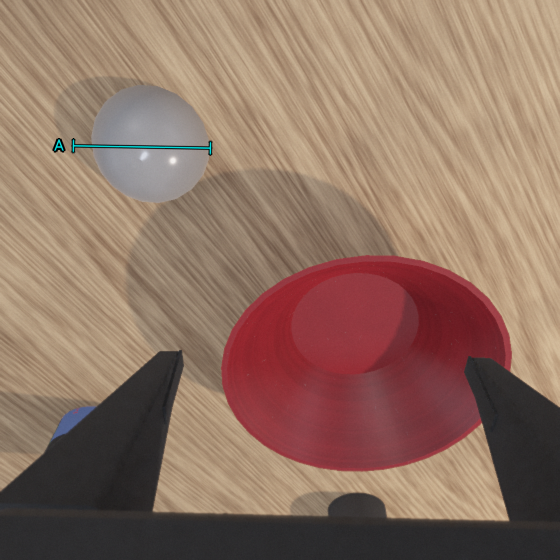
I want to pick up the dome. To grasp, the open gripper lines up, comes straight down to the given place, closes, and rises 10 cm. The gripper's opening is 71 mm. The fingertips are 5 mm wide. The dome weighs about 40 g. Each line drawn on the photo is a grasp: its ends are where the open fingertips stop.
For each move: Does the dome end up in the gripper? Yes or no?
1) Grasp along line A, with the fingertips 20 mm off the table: No
